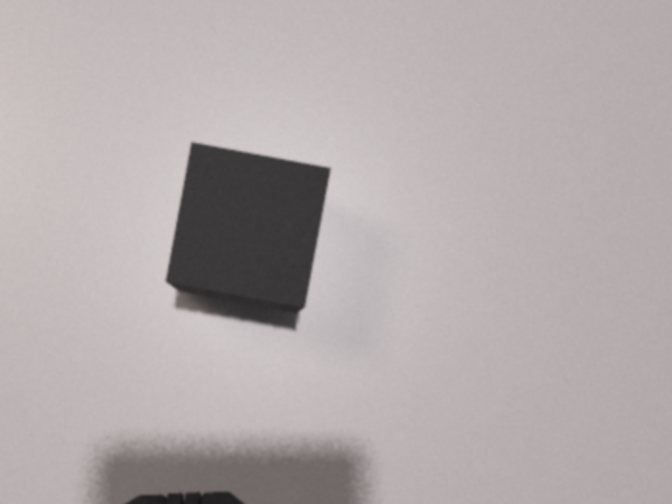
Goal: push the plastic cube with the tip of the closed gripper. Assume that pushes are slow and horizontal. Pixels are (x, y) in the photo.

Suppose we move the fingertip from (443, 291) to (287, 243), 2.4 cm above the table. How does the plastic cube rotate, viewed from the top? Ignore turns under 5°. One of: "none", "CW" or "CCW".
none
